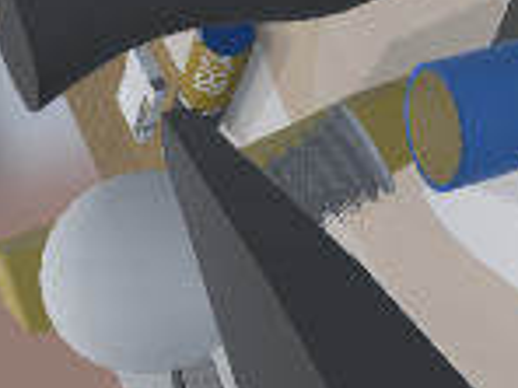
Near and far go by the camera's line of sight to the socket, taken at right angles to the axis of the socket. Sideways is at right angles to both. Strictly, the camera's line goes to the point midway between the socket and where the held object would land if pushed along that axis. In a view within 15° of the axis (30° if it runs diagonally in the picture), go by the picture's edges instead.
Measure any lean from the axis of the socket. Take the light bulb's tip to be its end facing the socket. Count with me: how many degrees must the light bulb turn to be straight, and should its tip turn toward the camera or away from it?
15.2 degrees, away from the camera.
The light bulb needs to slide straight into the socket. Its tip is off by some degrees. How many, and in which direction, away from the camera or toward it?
15.2 degrees, toward the camera.
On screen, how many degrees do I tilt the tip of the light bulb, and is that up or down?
21.4°, down
